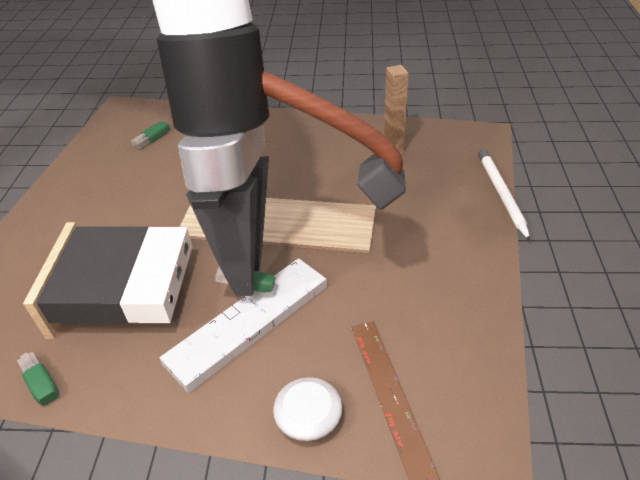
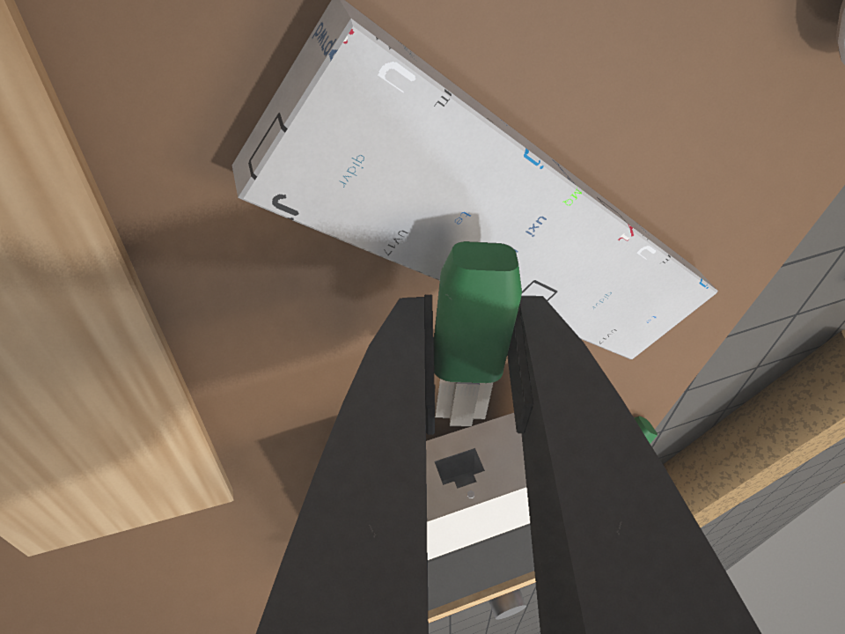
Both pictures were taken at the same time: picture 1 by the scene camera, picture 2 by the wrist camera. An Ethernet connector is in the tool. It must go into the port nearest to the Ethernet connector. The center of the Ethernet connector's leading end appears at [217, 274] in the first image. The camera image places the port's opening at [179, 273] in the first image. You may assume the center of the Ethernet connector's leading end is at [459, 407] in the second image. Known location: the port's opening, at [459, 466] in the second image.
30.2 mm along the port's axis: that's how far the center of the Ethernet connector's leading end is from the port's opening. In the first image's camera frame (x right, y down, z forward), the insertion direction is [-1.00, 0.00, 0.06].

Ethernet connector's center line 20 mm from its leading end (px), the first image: [242, 278]
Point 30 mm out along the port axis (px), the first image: [217, 273]
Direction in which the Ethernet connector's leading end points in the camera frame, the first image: [-0.98, -0.17, 0.09]
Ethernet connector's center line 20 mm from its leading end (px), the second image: [469, 348]
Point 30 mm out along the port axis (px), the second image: [460, 411]
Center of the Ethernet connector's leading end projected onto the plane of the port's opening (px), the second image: [458, 463]
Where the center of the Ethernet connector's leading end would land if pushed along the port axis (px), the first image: [179, 274]

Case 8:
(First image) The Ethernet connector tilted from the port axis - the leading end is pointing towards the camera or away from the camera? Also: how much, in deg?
1 degree away

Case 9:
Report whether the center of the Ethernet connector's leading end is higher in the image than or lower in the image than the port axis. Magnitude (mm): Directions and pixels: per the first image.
0.6 mm lower

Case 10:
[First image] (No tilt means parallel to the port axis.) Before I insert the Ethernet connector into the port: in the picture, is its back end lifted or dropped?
Dropped

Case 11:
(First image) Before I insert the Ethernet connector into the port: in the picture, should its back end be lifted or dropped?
Lifted

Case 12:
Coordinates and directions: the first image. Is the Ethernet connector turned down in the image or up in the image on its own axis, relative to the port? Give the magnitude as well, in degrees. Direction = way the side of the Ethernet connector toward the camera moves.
18 degrees up

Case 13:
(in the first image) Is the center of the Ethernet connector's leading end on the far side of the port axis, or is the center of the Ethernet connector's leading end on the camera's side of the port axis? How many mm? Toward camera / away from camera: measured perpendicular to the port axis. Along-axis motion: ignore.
0.6 mm to the far side

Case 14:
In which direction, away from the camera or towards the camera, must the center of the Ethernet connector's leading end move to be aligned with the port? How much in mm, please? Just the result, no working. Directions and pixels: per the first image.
0.6 mm towards
